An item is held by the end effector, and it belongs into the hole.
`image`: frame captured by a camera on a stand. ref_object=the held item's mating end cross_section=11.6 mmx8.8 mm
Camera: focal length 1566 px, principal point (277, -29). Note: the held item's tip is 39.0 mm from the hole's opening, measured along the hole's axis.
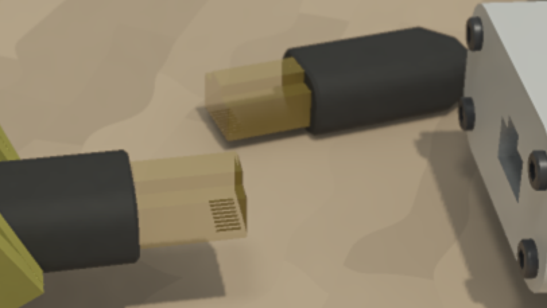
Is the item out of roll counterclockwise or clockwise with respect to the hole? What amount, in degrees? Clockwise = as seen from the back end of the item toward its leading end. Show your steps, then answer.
Across its leading end, its midline runs from (240, 167) to (240, 219)
Matched to the hole, that would run from (240, 167) to (240, 219)
So it's rolled about 0°
Answer: 0°

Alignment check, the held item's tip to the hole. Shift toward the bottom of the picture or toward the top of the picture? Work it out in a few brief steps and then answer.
Leading end at (240, 193), hole at (509, 159)
Gap along the axis ≈ 39.0 mm
Pushed straight in, it lands at (512, 182)
Its miss has a component of 22.9 px toward the bottom of the picture
Scale that way ≈ 7.04 px/mm
Offset = 22.9 / 7.04 = 3.3 mm
Answer: up

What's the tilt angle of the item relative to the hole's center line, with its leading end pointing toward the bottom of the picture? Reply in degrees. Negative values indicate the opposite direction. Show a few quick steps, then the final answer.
Leading end at (240, 193)
30 mm back along its center line: (23, 216)
If it were straight, that would be at (23, 203)
The difference has a component of 13.0 px toward the bottom of the picture
At about 7.36 px/mm, that's 13.0 / 7.36 = 1.8 mm
Its back end leans asin(1.8 / 30) = 3° that way, so its leading end points toward the top of the picture
Answer: -3

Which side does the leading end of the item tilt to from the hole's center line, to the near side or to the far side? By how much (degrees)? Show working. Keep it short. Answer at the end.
If it were straight, the item would be seen about 85° from end-on
It's seen about 82° from end-on
Its back end leans 85 - 82 = 3° to the near side, so its leading end points to the far side
Answer: 3° to the far side
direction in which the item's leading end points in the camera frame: [0.98, -0.08, 0.17]
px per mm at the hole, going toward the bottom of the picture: 7.0
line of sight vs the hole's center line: 75°
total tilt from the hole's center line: 4°
